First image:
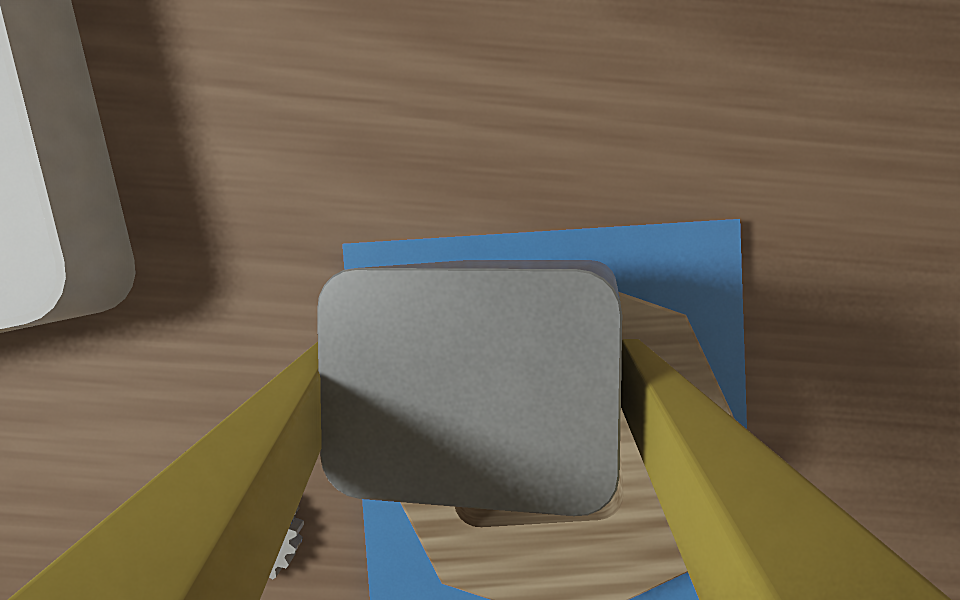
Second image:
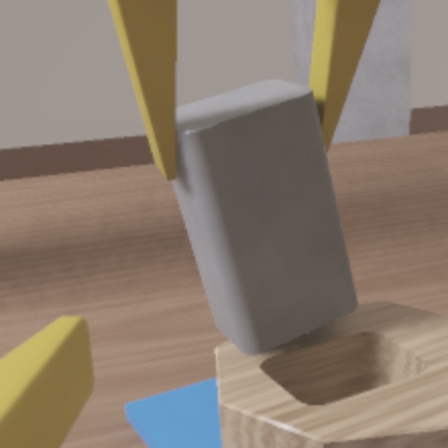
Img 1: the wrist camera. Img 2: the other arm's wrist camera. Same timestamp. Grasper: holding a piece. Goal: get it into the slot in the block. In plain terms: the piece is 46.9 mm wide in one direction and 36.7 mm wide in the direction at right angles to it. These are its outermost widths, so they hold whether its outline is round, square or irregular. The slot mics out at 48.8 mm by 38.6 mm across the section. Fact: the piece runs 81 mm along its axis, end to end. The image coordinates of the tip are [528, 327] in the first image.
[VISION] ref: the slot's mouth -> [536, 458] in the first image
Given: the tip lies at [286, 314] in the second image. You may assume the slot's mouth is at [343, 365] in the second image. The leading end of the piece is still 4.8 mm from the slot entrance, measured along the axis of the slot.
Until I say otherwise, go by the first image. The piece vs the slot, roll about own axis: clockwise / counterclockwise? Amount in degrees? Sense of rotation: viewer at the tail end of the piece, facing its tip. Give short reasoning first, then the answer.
Across its tip, its midline runs from [527, 393] to [528, 260]
Matched to the slot, that would run from [532, 393] to [524, 260]
So it's rolled about 4° clockwise
Answer: clockwise, 4 degrees
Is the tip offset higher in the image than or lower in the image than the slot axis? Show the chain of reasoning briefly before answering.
Tip at [528, 327], slot at [536, 458]
Gap along the axis ≈ 4.8 mm
Pushed straight in, it lands at [527, 325]
Its miss has a component of 133.0 px up in the image
Scale that way ≈ 3.48 px/mm
Offset = 133.0 / 3.48 = 38.2 mm
Answer: higher
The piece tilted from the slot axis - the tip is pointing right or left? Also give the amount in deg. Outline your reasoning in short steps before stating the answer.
Tip at [528, 327]
50 mm back along its center line: [496, 357]
If it were straight, that would be at [547, 356]
The difference has a component of 50.4 px left
At about 5.08 px/mm, that's 50.4 / 5.08 = 9.9 mm
Its tail end leans asin(9.9 / 50) = 11° that way, so its tip points right
Answer: right, 11 degrees
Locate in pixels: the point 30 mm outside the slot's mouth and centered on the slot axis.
[547, 498]
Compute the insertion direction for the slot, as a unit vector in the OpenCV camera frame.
[0.00, -0.07, 1.00]
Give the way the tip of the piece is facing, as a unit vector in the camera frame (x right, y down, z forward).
[0.20, -0.08, 0.98]
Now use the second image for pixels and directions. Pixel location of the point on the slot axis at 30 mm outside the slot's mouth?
[341, 281]
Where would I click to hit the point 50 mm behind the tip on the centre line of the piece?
[254, 189]
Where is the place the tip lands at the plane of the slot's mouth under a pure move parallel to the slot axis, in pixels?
[287, 326]
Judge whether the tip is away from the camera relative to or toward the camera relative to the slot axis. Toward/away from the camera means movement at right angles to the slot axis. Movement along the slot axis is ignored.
away
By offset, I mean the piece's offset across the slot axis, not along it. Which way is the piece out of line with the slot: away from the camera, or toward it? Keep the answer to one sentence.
It is out of line away from the camera.
